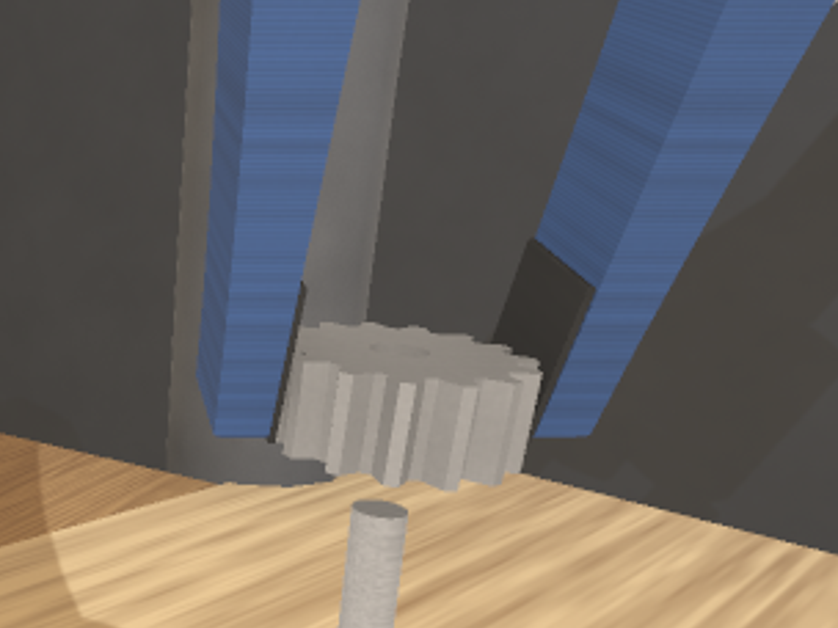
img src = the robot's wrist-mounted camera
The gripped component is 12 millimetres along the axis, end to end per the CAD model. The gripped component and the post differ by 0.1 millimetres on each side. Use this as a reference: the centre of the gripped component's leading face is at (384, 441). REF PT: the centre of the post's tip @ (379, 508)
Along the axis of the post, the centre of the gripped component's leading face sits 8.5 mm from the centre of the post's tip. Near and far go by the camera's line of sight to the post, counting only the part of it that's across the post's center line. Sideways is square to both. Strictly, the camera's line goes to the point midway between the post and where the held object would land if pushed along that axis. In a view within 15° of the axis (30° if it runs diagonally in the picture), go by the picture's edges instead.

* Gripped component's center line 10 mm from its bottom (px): (397, 364)
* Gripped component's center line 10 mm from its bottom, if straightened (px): (394, 362)
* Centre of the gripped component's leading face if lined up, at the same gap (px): (387, 444)
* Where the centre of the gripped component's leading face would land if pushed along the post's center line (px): (376, 505)
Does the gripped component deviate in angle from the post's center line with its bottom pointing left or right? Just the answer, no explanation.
Left
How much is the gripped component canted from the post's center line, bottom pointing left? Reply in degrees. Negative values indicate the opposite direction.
+2.2
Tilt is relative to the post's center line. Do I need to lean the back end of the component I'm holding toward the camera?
No.
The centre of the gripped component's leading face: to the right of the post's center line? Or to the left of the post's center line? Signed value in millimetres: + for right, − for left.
-0.4
